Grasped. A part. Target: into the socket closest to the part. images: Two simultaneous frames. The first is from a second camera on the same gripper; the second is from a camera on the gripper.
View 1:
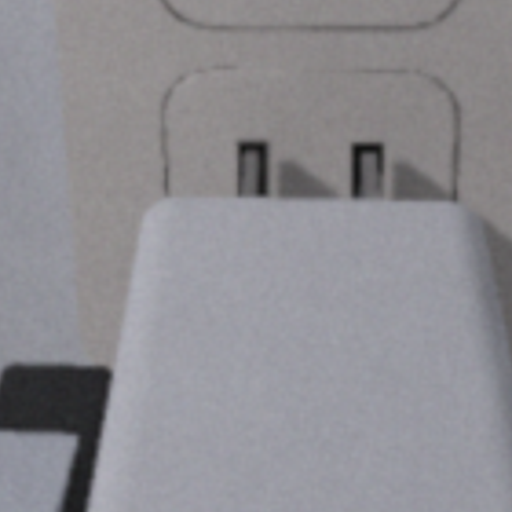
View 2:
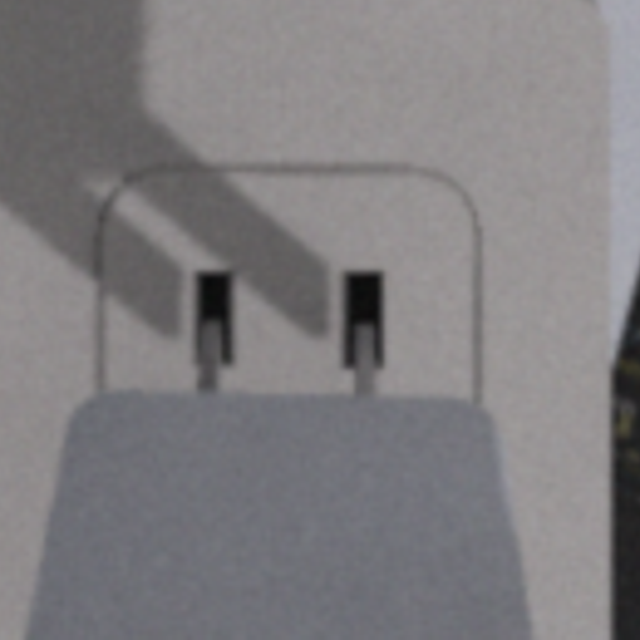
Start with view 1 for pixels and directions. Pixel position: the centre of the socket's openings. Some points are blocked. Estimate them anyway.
(310, 174)
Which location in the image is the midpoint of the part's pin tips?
(309, 175)
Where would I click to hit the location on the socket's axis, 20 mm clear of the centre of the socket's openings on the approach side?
(308, 285)
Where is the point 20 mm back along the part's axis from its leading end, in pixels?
(311, 291)
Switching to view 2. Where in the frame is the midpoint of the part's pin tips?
(288, 358)
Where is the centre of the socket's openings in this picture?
(288, 319)
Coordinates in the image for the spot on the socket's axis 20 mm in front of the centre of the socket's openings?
(287, 493)
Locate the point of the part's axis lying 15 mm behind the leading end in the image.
(285, 487)
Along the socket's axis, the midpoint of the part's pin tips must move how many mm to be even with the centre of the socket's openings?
3 mm
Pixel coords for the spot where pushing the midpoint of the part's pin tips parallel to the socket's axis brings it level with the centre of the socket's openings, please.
(288, 337)
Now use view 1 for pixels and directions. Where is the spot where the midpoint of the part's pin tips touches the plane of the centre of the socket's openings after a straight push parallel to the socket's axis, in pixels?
(309, 162)
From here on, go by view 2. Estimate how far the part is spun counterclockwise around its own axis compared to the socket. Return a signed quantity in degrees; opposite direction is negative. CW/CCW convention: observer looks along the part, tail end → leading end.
-1
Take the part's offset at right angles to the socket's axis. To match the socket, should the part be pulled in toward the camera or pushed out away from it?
Pulled in
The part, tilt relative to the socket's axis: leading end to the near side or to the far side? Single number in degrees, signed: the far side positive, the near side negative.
1
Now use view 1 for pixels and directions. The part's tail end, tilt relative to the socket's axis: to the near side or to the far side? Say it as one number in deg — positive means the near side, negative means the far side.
-1
